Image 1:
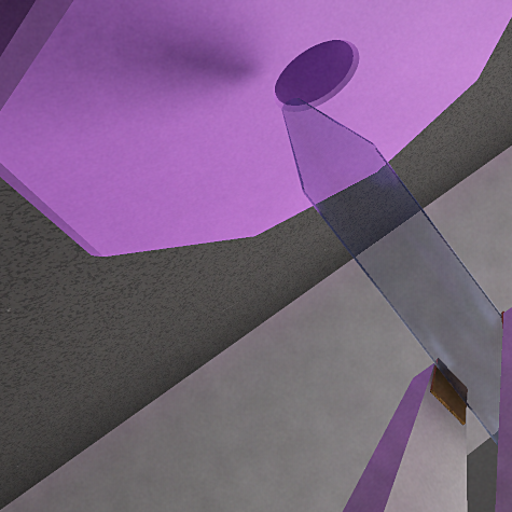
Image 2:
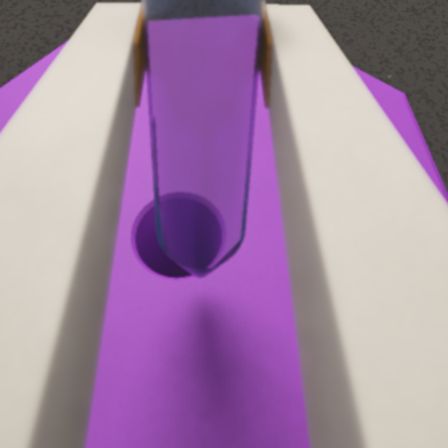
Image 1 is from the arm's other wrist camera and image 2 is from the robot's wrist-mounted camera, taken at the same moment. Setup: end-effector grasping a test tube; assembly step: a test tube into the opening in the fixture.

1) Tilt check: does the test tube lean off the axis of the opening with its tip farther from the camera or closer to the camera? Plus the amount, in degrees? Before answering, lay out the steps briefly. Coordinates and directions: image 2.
Tip at [200, 267]
50 mm back along its center line: [202, 126]
If it were straight, that would be at [202, 126]
The difference has a component of 0.0 px farther from the camera
At about 4.33 px/mm, that's 0.0 / 4.33 = 0.0 mm
Its rear end leans asin(0.0 / 50) = 0° that way
=> 0 degrees
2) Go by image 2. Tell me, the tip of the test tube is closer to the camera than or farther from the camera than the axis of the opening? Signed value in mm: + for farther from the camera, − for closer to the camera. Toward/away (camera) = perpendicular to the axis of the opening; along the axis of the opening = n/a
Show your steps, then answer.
Image 2: tip at [200, 267], opening at [178, 233]
Image 1: tip at [291, 105], opening at [318, 77]
Let g be the gap along the axis, d the offset away from image 2's camera, and s the offset to the right in image 2
s ≈ 5.1 mm
In image 2 it looks -7.6 mm out along the axis: 0.52 g + 0.86 d - 0.02 s = -7.6
In image 1 it looks 1.3 mm out along the axis: 0.89 g + 0.45 d + 0.12 s = 1.3
Solving: g = 7.5 mm, d = -13.2 mm
=> -13.2
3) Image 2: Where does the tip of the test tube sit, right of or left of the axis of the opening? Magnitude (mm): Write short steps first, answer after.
Tip at [200, 267], opening at [178, 233]
Gap along the axis ≈ 7.4 mm
Pushed straight in, it lands at [200, 284]
Its miss has a component of 21.1 px right
Scale that way ≈ 4.12 px/mm
Offset = 21.1 / 4.12 = 5.1 mm
=> Right, 5.1 mm
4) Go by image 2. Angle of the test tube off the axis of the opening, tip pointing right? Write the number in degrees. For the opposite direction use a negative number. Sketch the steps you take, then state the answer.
Tip at [200, 267]
50 mm back along its center line: [202, 126]
If it were straight, that would be at [202, 126]
The difference has a component of 0.0 px left
At about 5.44 px/mm, that's 0.0 / 5.44 = 0.0 mm
Its rear end leans asin(0.0 / 50) = 0° that way
=> 0
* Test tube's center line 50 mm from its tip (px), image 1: [428, 286]
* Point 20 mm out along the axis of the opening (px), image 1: [368, 145]
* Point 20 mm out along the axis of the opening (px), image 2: [177, 186]
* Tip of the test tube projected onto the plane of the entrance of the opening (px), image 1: [270, 77]
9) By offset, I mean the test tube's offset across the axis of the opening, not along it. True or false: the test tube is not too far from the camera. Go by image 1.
True
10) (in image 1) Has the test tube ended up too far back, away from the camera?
No
